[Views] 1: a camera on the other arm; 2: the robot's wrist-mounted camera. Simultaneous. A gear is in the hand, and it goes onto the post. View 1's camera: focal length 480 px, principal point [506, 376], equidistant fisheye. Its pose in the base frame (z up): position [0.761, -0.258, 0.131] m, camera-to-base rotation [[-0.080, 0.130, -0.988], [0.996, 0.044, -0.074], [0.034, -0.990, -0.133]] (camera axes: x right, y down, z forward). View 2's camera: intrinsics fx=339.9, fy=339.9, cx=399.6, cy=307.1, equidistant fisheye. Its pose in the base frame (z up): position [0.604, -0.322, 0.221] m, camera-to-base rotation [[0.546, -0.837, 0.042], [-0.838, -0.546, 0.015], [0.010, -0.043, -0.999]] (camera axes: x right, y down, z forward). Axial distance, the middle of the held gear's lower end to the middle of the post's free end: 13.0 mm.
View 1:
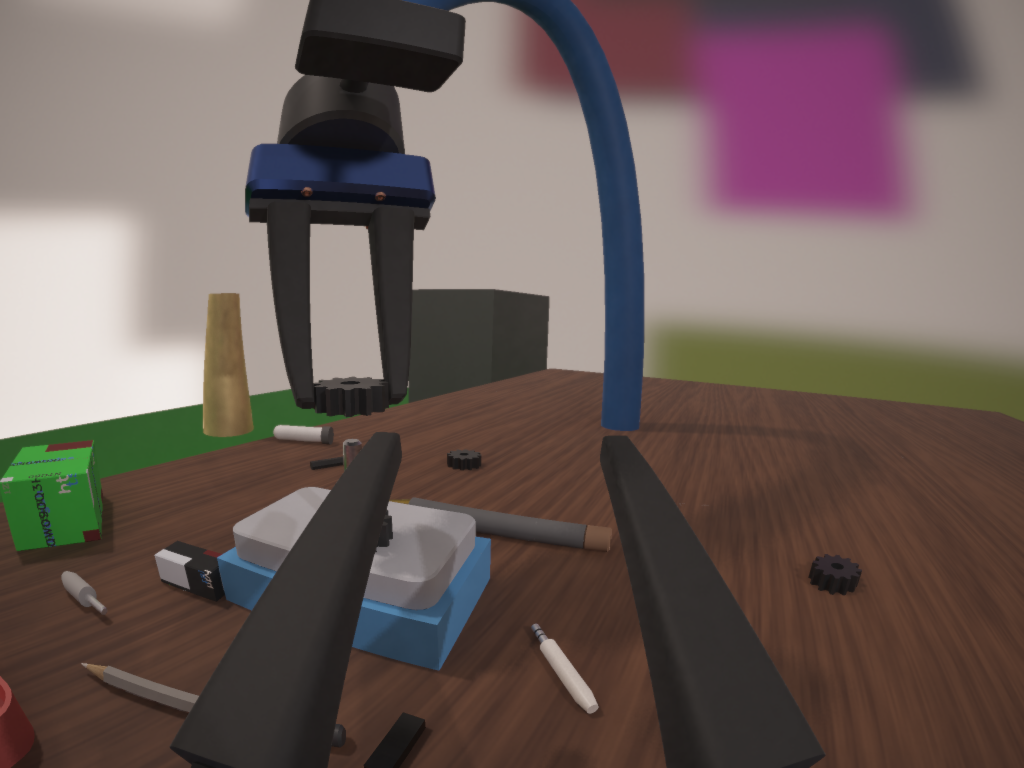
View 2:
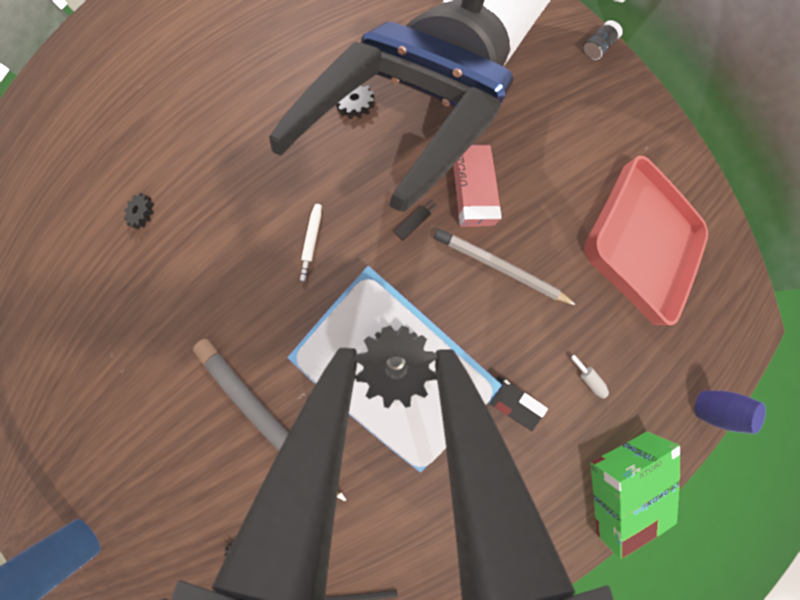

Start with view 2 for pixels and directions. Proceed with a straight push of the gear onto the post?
Yes. It's lined up and straight, so push it straight on.

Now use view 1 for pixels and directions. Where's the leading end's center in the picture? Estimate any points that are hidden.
[351, 408]

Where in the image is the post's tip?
[352, 440]

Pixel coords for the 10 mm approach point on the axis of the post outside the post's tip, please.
[351, 415]

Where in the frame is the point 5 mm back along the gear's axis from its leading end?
[350, 395]

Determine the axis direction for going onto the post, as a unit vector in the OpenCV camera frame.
[-0.03, 0.99, 0.13]

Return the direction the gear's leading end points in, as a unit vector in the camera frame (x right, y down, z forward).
[-0.03, 0.99, 0.15]

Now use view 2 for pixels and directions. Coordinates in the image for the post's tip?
[395, 360]

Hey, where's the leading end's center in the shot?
[395, 364]

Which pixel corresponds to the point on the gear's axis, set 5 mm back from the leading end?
[395, 366]

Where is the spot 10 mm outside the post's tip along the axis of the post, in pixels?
[395, 363]

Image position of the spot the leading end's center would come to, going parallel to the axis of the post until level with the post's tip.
[395, 360]

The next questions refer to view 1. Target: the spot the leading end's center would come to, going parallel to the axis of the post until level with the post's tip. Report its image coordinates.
[352, 440]
